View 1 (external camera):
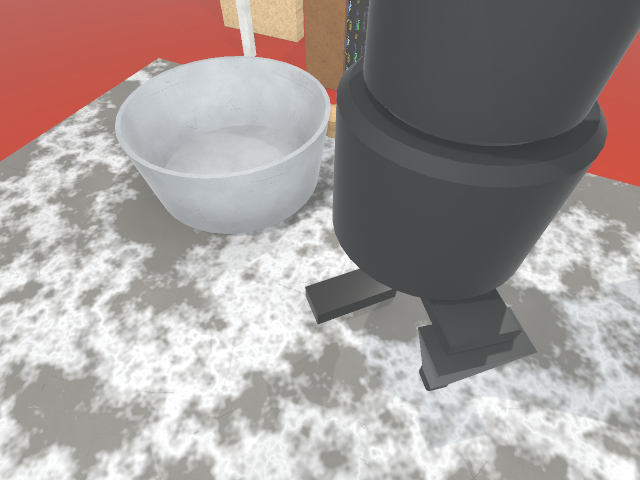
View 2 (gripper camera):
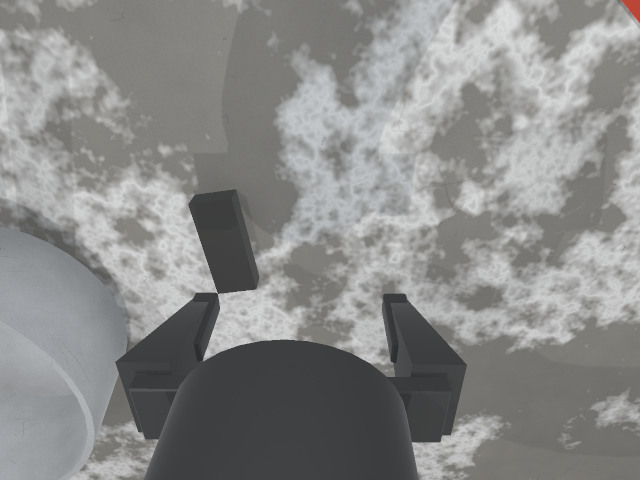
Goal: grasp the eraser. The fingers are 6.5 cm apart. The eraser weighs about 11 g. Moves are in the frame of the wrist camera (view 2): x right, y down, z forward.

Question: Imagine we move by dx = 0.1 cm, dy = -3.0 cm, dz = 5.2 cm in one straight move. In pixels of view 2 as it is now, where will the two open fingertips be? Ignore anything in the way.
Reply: [244, 230] and [369, 230]

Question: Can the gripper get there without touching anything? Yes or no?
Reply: No
